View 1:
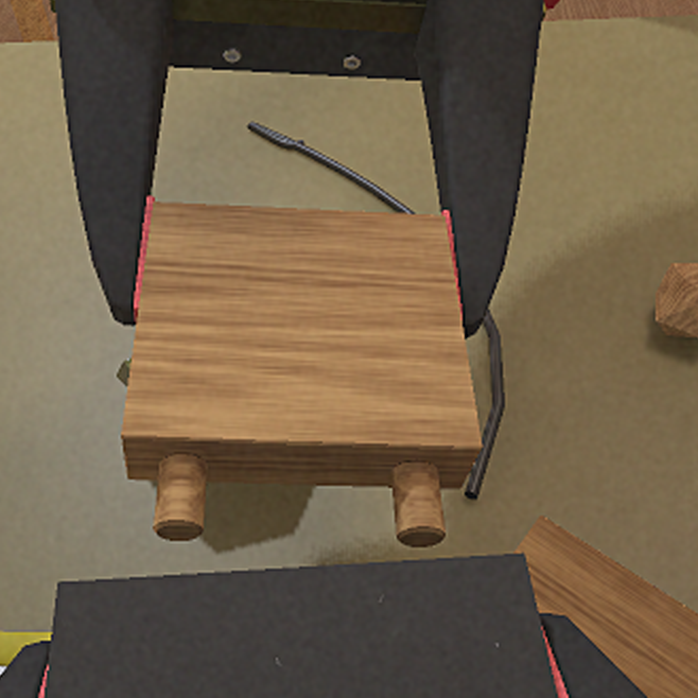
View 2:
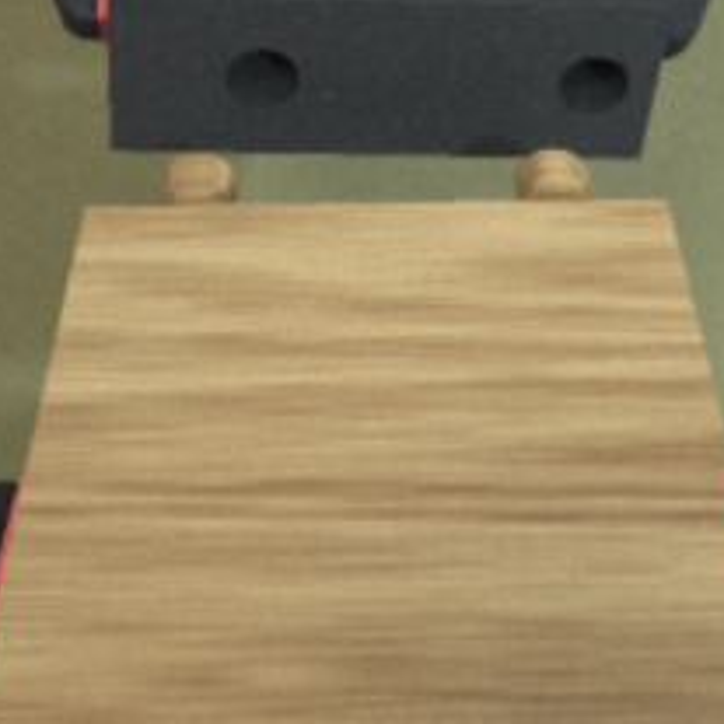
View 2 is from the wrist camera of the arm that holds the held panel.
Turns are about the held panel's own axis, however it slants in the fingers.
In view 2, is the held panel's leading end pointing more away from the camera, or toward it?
away

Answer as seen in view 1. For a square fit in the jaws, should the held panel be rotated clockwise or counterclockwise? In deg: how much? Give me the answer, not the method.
0°
